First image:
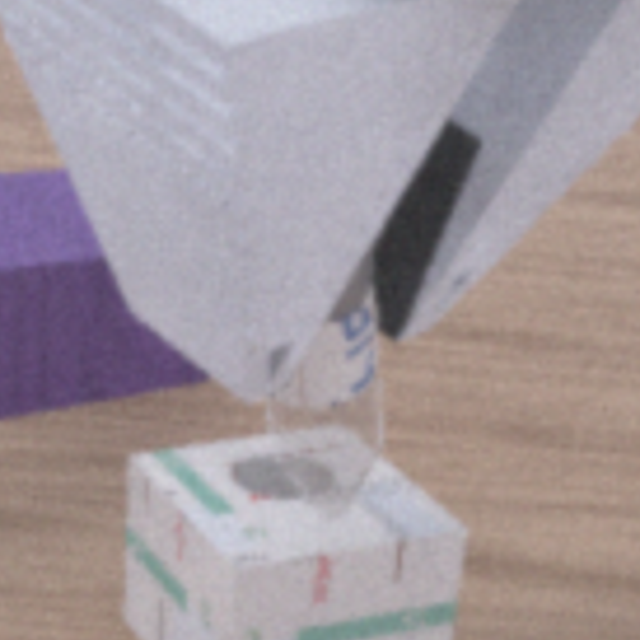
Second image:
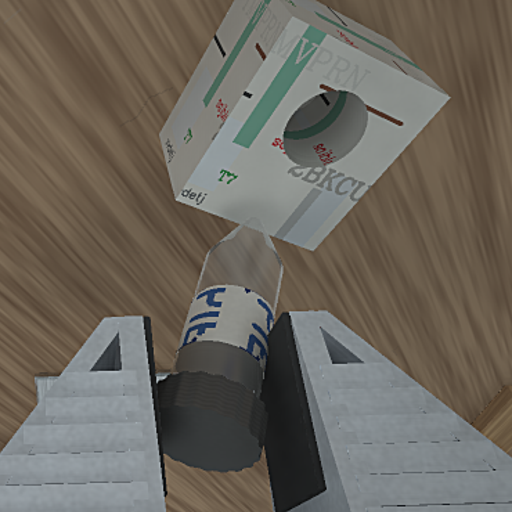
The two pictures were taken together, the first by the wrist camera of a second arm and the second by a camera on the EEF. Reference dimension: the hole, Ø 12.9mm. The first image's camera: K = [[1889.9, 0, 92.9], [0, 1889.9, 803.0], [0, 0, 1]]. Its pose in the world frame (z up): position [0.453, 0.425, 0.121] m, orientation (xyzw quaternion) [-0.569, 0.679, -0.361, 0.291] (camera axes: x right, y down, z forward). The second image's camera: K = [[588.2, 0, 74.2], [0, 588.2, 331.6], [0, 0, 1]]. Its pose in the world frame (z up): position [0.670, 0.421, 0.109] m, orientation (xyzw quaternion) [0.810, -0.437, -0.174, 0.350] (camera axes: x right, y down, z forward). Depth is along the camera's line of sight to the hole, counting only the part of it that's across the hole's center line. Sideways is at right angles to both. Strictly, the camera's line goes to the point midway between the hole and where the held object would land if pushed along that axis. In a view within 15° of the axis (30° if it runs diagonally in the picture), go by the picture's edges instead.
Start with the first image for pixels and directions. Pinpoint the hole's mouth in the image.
[282, 476]
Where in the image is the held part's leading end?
[334, 512]
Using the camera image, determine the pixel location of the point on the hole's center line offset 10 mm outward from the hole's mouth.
[288, 398]
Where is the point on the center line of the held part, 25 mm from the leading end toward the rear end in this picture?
[316, 340]
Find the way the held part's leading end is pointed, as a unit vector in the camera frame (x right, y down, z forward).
[0.18, 0.59, 0.79]
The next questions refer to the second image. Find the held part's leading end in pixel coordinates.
[253, 224]
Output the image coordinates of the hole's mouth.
[324, 130]
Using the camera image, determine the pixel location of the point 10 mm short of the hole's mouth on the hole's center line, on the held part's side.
[346, 164]
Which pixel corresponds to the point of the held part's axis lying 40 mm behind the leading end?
[205, 417]
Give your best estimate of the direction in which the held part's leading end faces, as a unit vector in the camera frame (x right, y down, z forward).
[0.33, -0.74, 0.58]
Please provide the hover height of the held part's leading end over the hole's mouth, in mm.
3.5 mm
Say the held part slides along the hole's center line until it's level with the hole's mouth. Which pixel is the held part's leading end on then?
[249, 212]
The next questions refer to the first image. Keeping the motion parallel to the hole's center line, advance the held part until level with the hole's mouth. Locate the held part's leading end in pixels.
[332, 540]
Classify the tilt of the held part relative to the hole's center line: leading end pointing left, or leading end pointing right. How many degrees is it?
right, 8°
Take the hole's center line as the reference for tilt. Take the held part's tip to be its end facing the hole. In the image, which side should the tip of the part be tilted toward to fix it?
Left
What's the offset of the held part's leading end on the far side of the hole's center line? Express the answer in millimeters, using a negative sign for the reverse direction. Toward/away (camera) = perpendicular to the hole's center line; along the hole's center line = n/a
-16.2
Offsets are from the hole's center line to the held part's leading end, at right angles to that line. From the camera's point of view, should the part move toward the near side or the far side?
Toward the far side.
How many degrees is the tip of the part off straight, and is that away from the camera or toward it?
20°, away from the camera
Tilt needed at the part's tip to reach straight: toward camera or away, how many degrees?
Toward, 20°
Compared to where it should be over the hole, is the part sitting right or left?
right
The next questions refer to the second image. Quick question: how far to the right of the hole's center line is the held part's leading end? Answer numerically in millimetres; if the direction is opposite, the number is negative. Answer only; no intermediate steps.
-15.8
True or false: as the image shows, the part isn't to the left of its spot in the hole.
False
